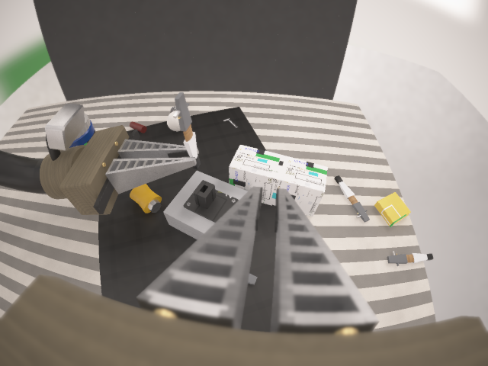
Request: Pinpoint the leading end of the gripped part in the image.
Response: [196, 166]
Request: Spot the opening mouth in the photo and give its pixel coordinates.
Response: [204, 188]
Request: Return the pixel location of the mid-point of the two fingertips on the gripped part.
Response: [196, 156]
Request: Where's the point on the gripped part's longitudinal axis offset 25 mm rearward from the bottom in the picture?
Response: [192, 149]
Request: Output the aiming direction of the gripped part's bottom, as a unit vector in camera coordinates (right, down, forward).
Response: [0.02, 0.58, 0.82]
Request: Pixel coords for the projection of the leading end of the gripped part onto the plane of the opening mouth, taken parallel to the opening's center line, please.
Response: [200, 187]
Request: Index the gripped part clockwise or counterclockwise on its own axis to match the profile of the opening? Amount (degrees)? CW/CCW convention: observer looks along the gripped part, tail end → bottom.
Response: Can't tell exactly from this view: probably between 44 degrees clockwise and 6 degrees clockwise. A closer look or another angle would help.
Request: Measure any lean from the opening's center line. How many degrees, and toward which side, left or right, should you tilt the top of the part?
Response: 4 degrees, right
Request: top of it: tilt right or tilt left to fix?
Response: right
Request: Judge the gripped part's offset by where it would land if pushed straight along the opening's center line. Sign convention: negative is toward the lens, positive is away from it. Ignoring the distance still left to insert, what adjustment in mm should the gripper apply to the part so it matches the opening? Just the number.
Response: -2.8
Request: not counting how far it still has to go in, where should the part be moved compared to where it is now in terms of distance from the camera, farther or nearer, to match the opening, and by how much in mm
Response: nearer, 2.8 mm
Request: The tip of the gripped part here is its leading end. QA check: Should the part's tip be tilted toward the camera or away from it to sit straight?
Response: The tip should be tilted 3° toward the camera.
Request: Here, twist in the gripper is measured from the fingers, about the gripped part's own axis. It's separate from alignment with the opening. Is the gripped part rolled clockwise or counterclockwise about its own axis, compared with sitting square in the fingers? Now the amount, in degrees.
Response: Unclear from this view: probably between 27 degrees clockwise and 11 degrees counterclockwise. A closer look or another angle would help.
